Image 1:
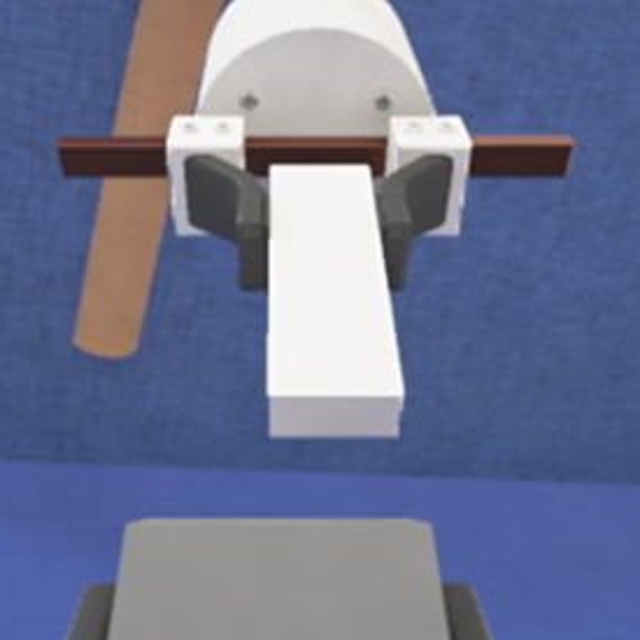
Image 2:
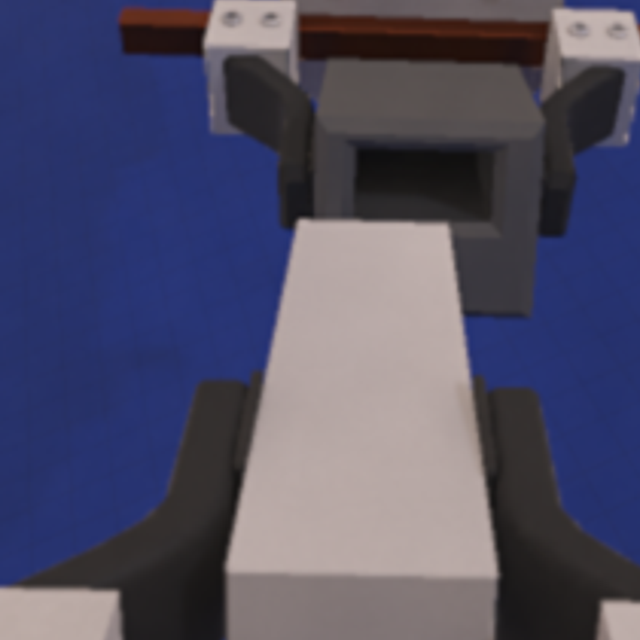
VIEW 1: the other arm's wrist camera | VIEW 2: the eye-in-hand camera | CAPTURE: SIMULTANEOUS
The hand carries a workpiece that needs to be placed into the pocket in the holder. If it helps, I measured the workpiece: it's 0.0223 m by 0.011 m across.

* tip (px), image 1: [334, 416]
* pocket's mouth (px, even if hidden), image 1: [284, 557]
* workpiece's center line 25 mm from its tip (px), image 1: [327, 318]
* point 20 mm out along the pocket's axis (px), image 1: [283, 448]
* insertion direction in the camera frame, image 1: [0.00, 0.69, -0.72]
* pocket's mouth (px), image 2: [424, 189]
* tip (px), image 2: [372, 255]
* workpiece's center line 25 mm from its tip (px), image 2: [369, 341]
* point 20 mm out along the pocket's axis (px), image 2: [428, 236]
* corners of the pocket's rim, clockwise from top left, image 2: [354, 151], [496, 155], [492, 227], [352, 223]
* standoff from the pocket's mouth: 27.0 mm
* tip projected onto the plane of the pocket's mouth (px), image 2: [374, 190]
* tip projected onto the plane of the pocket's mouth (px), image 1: [343, 558]

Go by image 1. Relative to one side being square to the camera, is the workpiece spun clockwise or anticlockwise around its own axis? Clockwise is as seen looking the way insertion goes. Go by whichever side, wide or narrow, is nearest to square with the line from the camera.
anticlockwise

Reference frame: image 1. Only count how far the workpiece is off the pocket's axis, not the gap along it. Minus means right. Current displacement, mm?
-8.7 mm

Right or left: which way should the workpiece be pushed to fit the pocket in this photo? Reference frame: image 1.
It should be pushed to the left.

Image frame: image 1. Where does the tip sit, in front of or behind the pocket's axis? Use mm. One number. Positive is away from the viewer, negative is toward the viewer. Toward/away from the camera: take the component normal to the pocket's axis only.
0.8

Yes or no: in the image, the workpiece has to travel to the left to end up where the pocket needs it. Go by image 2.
No

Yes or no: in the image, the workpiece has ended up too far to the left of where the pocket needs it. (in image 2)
Yes
